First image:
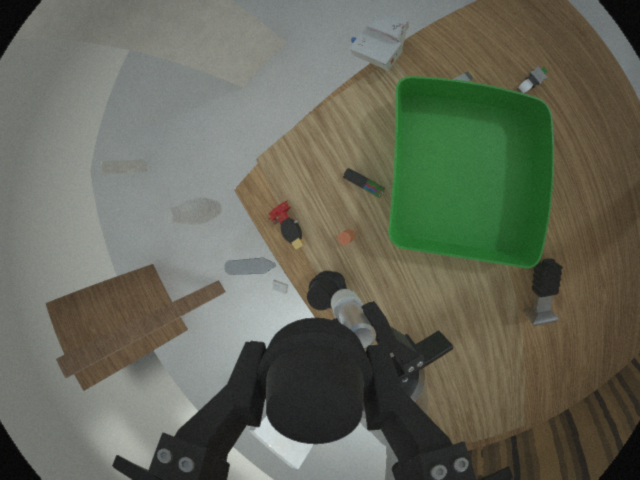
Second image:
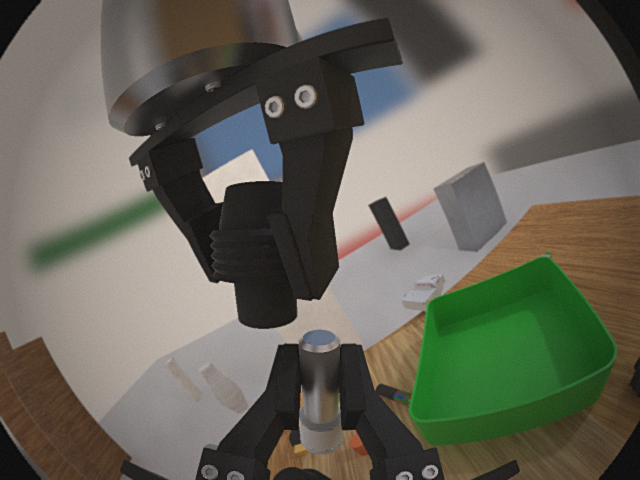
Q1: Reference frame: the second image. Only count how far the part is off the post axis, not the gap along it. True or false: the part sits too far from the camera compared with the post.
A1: True
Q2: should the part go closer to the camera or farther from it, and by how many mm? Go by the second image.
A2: closer to the camera, 14.2 mm
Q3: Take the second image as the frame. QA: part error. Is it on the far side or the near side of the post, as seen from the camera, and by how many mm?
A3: Far side, 14.2 mm
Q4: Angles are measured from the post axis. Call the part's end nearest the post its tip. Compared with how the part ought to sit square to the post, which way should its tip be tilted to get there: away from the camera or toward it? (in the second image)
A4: Away from the camera
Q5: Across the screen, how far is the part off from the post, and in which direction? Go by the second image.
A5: 21.8 mm to the left
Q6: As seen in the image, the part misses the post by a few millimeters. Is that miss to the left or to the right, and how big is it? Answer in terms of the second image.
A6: To the left, 21.8 mm
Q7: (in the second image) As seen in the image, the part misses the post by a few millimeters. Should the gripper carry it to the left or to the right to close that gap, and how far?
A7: To the right, 21.8 mm
